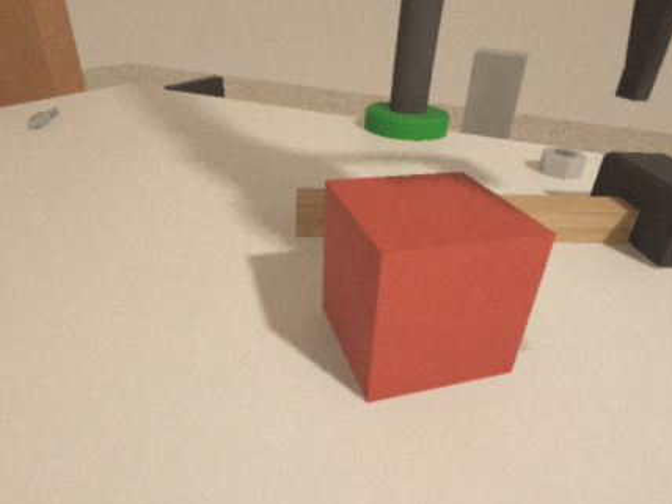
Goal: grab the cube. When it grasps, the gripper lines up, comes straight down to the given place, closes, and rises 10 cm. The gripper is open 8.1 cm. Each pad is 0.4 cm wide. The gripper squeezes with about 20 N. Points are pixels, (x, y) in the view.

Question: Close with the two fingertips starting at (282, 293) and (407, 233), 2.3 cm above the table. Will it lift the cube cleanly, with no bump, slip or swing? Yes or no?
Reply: No
